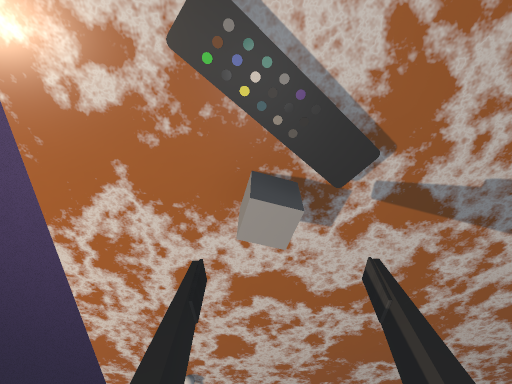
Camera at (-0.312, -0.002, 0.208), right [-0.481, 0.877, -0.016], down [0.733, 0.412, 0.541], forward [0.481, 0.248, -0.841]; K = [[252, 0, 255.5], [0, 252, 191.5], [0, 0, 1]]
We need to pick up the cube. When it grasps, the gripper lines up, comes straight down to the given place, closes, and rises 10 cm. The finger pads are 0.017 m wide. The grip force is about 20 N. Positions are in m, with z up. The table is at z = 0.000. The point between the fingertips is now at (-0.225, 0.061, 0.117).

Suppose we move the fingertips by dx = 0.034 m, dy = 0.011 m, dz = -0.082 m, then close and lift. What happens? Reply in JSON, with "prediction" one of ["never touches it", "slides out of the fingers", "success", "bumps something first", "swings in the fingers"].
{"prediction": "success"}
